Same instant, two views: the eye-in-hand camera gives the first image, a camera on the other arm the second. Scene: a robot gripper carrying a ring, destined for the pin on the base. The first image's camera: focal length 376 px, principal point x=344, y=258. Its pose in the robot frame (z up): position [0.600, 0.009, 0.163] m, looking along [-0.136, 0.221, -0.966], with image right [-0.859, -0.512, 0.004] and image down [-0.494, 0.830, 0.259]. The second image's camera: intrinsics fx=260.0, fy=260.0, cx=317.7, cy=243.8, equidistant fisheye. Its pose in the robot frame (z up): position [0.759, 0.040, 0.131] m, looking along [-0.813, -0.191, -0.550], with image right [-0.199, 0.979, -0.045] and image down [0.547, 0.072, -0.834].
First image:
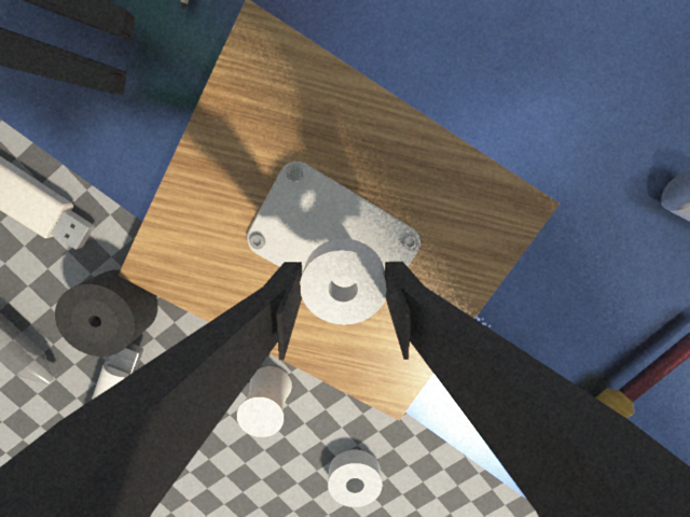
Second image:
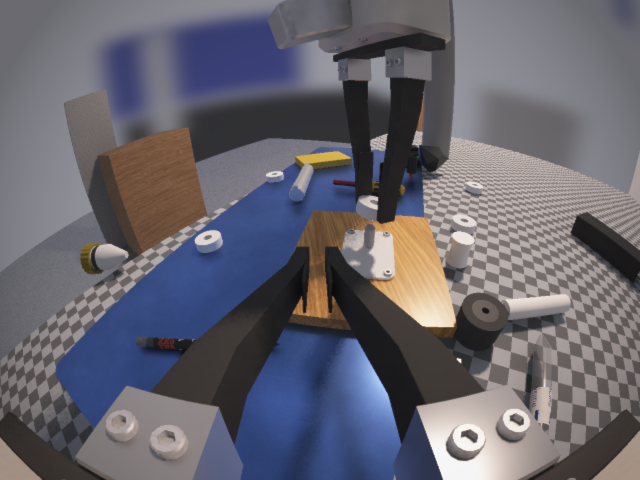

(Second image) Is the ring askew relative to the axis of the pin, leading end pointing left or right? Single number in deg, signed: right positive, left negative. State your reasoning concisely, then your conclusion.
Leading end at x=372, y=213
10 mm back along its center line: x=376, y=201
If it were straight, that would be at x=373, y=201
The difference has a component of 2.6 px right
At about 1.33 px/mm, that's 2.6 / 1.33 = 2.0 mm
Its back end leans asin(2.0 / 10) = 12° that way, so its leading end points left
=> -12

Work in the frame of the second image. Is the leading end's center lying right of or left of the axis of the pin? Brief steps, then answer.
Leading end at x=372, y=213, pin at x=370, y=225
Gap along the axis ≈ 10.8 mm
Pushed straight on, it lands at x=372, y=226
Its miss has a component of 2.0 px right
Scale that way ≈ 1.27 px/mm
Offset = 2.0 / 1.27 = 1.6 mm
=> Right

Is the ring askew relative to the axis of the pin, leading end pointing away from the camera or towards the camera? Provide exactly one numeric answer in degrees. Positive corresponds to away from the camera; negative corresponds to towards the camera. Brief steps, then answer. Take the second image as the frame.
Leading end at x=372, y=213
10 mm back along its center line: x=376, y=201
If it were straight, that would be at x=373, y=201
The difference has a component of 0.3 px away from the camera
At about 0.54 px/mm, that's 0.3 / 0.54 = 0.6 mm
Its back end leans asin(0.6 / 10) = 3° that way, so its leading end points towards the camera
=> -3

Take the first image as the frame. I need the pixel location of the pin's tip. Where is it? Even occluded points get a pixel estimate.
x=347, y=262

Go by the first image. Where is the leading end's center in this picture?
x=344, y=275

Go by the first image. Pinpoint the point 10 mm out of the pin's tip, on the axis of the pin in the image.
x=347, y=270

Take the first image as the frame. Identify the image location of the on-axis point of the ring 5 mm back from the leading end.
x=343, y=282

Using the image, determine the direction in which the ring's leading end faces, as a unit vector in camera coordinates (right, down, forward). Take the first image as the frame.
[0.04, -0.45, 0.89]

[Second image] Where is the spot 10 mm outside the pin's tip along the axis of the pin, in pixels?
x=370, y=214

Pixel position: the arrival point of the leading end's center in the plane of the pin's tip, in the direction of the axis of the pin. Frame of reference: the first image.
x=344, y=266
